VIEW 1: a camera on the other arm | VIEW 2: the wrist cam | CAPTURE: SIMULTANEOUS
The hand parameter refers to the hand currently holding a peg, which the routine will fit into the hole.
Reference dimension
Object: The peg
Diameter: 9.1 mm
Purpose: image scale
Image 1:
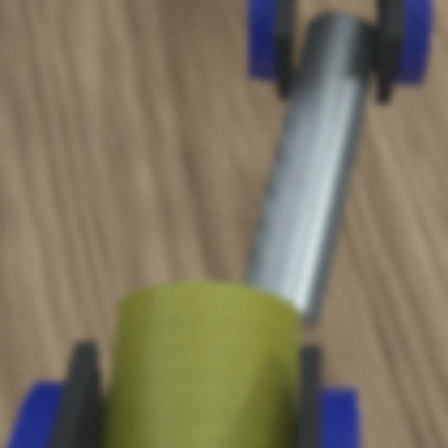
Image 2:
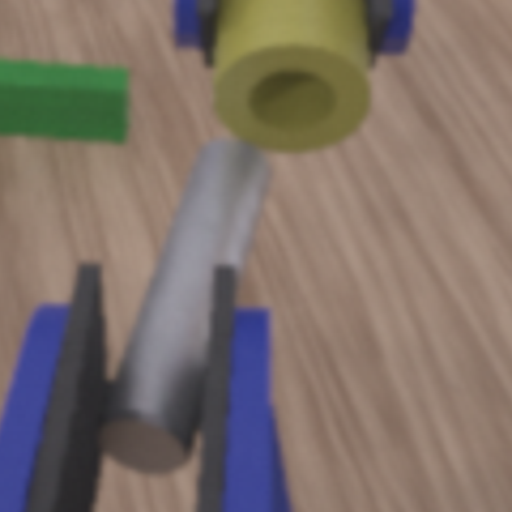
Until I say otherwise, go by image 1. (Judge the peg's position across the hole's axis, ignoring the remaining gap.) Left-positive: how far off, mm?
-6.7 mm
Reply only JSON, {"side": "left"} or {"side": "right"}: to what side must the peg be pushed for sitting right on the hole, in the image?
{"side": "left"}
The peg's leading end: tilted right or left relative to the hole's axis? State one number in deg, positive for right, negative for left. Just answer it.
-11
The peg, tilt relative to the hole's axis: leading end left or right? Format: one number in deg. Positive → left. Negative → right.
11
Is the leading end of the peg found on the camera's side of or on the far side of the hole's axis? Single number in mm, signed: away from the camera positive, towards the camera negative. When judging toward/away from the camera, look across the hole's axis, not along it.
8.3
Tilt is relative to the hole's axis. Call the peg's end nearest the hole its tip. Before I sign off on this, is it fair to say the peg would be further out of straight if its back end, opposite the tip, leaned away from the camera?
No
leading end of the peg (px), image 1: (276, 320)
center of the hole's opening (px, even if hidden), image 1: (209, 312)
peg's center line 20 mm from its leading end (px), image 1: (317, 147)
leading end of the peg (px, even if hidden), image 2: (234, 165)
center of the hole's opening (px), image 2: (292, 101)
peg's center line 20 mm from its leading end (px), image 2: (188, 305)
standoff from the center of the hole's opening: 2.1 mm
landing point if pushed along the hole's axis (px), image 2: (235, 151)
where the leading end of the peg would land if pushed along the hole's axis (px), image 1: (275, 340)
